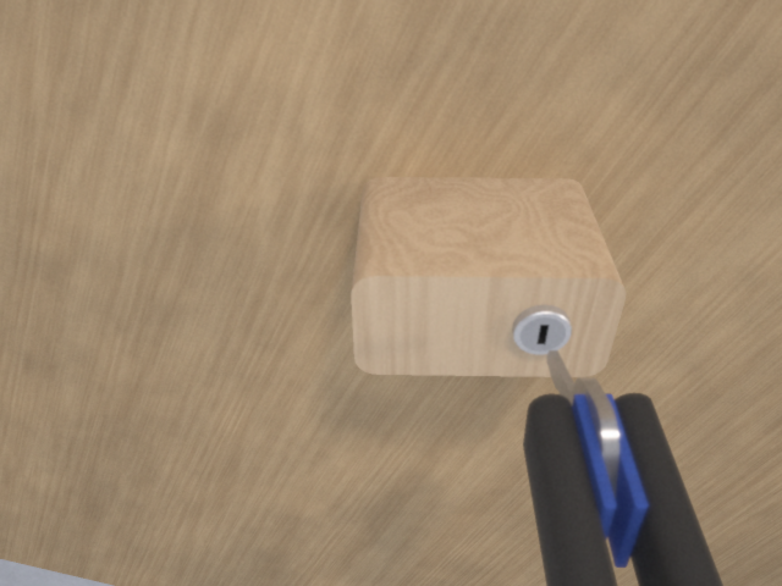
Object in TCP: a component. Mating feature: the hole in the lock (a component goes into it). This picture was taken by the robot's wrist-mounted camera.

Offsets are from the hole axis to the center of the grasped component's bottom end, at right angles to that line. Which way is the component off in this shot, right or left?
It's off to the right.
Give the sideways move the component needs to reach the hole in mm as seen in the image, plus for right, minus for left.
-0.6 mm
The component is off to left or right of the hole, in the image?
Right
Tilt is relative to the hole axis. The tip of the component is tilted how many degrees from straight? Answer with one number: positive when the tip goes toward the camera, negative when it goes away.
-19°
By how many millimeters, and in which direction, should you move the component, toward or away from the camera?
1.9 mm away from the camera
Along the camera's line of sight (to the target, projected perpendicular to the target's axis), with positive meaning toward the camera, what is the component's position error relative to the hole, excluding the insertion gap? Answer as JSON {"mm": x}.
{"mm": 1.9}
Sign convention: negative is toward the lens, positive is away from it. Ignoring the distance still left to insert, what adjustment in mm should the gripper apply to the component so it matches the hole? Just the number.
1.9
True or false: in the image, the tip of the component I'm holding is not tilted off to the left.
False
